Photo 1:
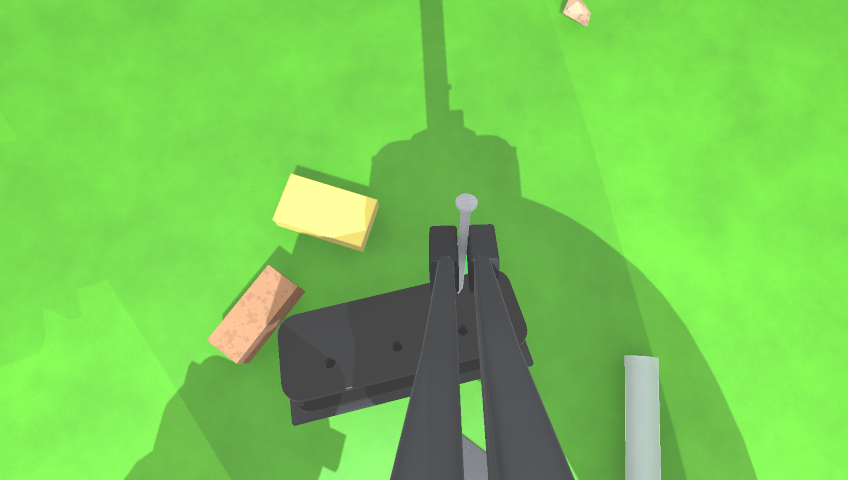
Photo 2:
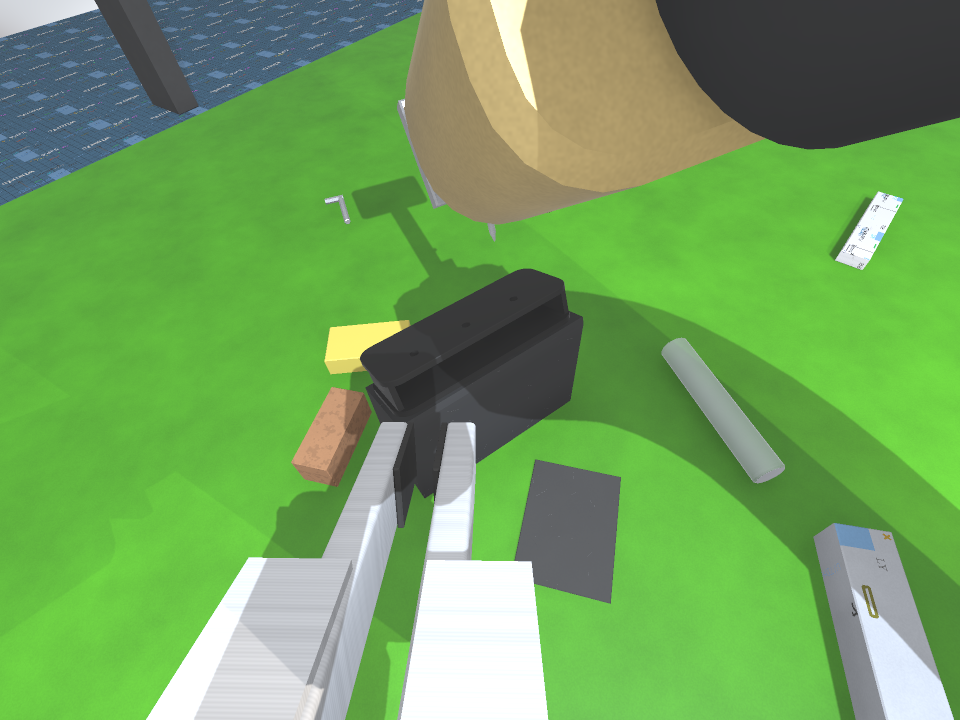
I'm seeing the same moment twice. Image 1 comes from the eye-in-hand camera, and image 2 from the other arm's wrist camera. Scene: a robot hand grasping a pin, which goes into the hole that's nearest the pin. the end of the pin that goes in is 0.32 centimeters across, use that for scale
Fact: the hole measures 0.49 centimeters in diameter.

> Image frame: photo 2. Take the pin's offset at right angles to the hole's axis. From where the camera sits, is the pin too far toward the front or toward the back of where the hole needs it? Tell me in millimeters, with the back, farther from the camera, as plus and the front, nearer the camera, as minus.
+1.5 mm

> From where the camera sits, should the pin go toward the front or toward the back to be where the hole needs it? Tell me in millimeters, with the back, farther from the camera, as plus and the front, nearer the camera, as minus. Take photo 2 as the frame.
-1.5 mm

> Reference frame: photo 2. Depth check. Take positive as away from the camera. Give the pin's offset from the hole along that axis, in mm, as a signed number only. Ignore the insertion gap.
+1.5

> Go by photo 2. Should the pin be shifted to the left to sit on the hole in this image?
No
